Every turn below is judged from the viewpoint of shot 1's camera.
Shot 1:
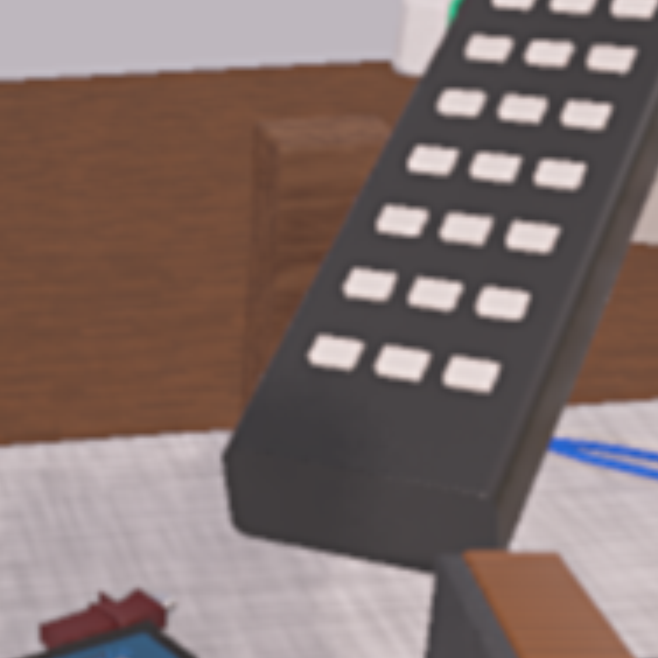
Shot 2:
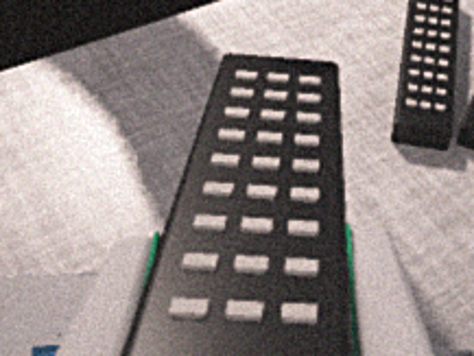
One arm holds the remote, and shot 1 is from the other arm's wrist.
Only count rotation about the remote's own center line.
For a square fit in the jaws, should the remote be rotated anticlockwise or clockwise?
clockwise
